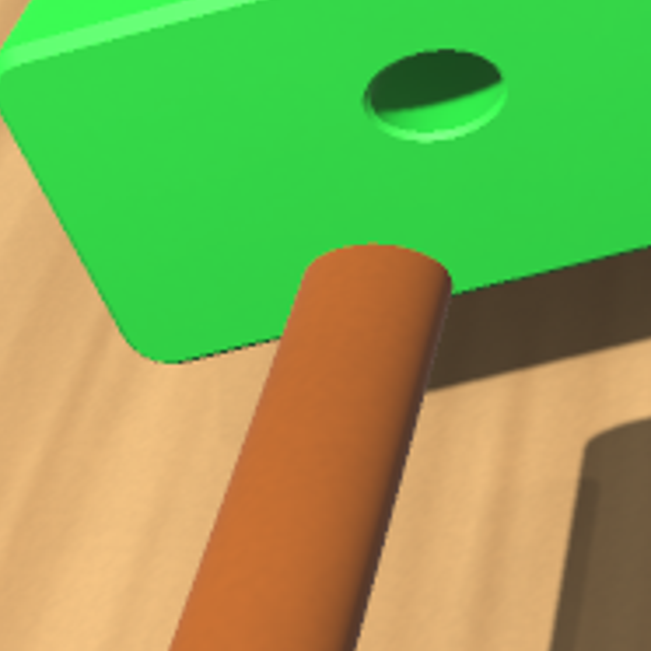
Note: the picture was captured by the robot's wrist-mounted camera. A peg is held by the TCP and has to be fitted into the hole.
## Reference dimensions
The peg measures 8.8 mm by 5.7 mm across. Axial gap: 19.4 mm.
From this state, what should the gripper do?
Turn the peg 16° counterclockwise, as seen from its rear end. Then push it straight in.
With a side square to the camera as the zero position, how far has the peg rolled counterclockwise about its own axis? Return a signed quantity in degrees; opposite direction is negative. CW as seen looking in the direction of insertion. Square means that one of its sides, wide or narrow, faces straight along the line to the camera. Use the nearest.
20
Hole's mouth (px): [435, 95]
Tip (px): [377, 284]
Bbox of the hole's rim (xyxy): [369, 54, 501, 135]
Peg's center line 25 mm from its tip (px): [275, 607]
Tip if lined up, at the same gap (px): [376, 283]
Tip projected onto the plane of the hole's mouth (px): [436, 95]
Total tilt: 0°
